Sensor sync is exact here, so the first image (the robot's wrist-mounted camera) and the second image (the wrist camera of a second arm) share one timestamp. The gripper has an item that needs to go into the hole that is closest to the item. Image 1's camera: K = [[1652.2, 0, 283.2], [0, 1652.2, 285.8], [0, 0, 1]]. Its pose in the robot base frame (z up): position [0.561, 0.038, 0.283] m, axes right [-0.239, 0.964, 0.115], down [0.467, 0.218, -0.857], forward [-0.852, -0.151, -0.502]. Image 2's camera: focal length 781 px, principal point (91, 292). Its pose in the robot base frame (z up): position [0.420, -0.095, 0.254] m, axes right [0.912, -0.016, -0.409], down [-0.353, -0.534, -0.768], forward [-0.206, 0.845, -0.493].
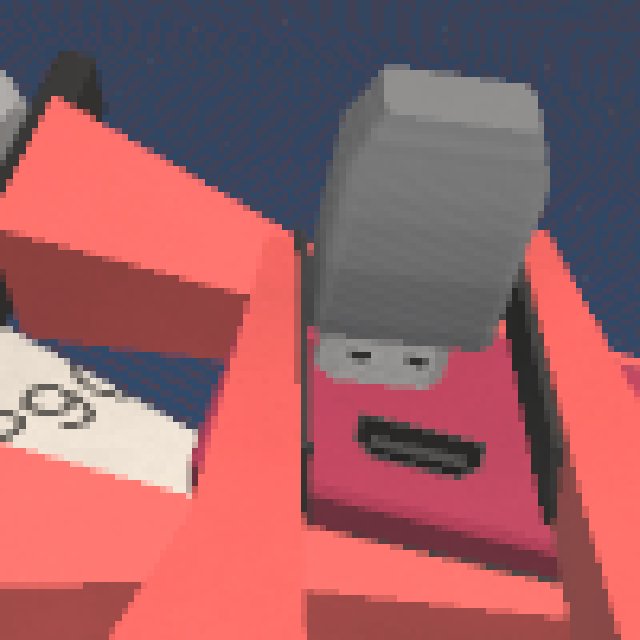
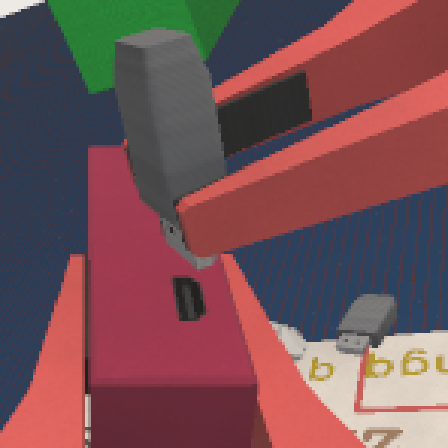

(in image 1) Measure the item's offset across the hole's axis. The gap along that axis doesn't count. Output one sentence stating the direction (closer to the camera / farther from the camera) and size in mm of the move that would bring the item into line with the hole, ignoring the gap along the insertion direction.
Move it 1.3 mm closer to the camera.

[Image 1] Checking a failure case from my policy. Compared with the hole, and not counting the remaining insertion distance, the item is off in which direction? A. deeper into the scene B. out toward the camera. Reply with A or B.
A

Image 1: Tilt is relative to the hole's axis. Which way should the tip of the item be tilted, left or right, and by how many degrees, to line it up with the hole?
Right, 8 degrees

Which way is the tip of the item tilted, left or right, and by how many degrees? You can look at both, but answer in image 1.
Left, 8 degrees

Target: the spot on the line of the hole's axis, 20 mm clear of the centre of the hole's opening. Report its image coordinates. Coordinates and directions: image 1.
(432, 348)

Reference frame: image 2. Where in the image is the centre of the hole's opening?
(189, 297)

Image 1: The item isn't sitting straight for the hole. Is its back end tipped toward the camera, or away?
Away

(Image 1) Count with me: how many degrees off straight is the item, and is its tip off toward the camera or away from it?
12 degrees, toward the camera.

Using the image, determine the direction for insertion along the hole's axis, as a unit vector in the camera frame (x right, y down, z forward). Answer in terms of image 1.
[-0.01, 0.60, 0.80]

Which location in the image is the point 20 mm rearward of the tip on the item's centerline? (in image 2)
(171, 142)

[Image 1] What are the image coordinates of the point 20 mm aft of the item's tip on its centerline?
(420, 233)

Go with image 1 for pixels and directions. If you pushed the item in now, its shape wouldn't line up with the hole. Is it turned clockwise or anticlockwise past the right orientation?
It's turned anticlockwise past it.

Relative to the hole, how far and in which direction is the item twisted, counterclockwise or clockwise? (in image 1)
It's twisted 16° counterclockwise.

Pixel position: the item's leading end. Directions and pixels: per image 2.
(194, 253)

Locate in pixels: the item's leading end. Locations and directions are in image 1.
(377, 371)

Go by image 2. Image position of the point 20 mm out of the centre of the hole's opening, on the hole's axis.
(196, 200)

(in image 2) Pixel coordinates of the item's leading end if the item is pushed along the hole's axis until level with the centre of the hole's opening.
(189, 314)

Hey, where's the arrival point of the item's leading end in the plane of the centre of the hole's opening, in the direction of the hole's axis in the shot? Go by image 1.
(371, 432)

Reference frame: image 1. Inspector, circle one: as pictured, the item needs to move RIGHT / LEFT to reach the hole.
Right

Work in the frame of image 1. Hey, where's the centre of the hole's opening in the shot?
(418, 448)
